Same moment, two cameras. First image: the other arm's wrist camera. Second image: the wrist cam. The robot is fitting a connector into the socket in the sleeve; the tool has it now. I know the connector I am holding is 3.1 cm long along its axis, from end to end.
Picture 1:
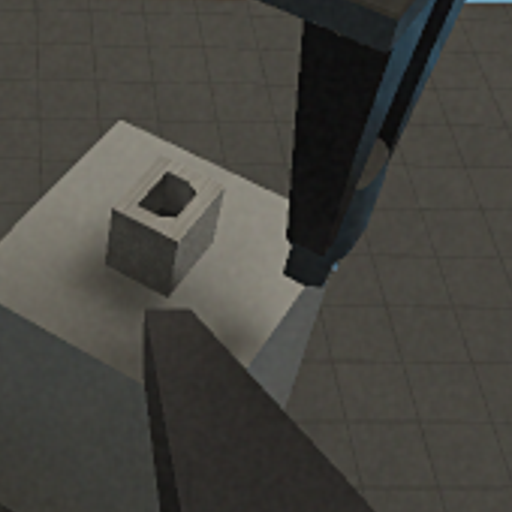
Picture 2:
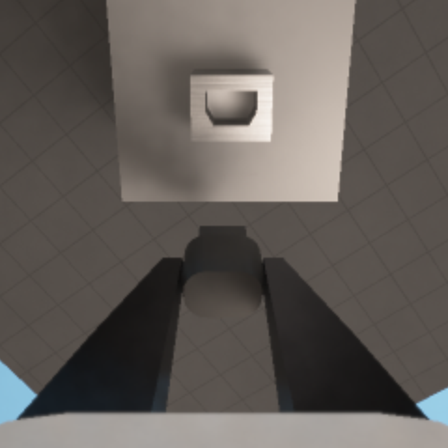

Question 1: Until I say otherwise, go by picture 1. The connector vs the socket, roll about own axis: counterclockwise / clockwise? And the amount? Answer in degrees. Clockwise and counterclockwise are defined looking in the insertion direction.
0.0°
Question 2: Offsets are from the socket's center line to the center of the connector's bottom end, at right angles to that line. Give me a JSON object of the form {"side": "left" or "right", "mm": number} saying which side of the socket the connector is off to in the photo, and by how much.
{"side": "right", "mm": 32.8}
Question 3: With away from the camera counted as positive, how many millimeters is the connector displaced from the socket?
-13.2 mm
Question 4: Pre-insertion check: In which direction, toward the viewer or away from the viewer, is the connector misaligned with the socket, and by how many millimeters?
Toward the viewer, 13.2 mm
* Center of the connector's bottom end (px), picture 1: (313, 265)
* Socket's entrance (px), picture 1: (169, 196)
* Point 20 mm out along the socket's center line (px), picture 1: (181, 128)
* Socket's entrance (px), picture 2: (231, 108)
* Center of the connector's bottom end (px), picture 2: (222, 239)
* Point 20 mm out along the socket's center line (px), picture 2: (232, 122)
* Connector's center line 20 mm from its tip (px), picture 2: (222, 272)
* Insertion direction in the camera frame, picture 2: [0.00, -0.37, 0.93]
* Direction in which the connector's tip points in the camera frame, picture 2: [0.00, -0.38, 0.93]
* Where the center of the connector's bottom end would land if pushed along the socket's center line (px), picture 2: (222, 235)
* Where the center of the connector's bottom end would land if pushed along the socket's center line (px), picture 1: (310, 275)
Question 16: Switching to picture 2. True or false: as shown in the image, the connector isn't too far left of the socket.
False
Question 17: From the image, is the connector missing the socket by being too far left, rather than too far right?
Yes
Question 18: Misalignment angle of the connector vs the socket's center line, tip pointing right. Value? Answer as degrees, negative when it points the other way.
-0.1
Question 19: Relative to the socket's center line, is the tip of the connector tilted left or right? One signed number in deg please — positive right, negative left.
-0.1
